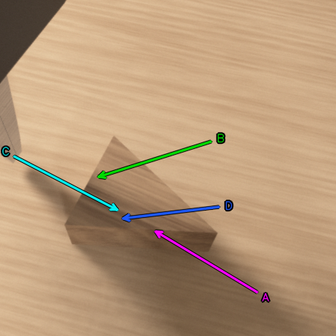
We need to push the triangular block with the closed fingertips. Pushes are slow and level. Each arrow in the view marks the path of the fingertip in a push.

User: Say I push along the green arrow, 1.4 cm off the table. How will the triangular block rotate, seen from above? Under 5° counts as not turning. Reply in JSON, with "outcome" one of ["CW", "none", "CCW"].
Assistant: {"outcome": "CCW"}
